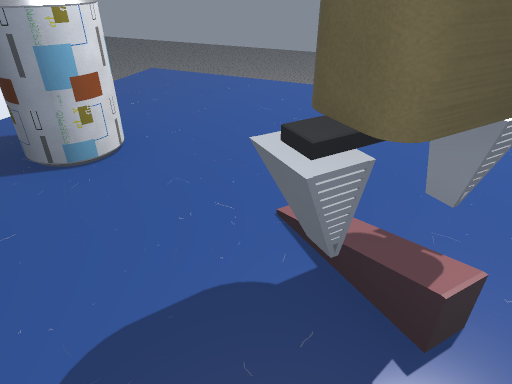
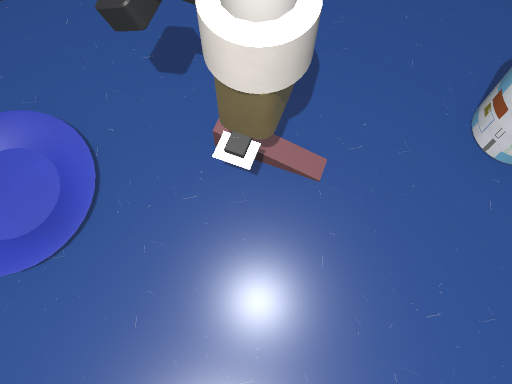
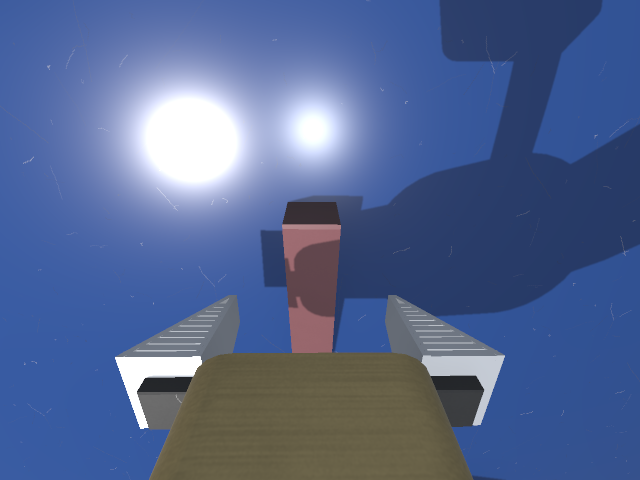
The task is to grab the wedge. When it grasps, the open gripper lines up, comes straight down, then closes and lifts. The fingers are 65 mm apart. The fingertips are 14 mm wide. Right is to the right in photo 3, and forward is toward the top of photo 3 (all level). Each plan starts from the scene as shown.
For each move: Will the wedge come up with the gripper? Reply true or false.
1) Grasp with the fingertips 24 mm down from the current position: true
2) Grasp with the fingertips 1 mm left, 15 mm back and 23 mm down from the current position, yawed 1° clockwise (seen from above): true
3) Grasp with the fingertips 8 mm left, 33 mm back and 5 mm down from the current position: false
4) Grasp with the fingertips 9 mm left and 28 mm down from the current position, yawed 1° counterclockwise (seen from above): true
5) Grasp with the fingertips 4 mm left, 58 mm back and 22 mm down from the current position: false
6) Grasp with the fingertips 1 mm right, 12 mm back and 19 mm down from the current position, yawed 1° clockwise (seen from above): true
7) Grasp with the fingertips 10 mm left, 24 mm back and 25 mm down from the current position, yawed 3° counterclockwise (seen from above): true
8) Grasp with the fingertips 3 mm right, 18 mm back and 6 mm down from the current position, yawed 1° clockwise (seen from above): false
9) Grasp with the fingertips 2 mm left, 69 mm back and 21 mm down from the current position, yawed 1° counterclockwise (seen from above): false
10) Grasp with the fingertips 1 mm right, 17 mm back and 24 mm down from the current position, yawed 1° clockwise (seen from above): true
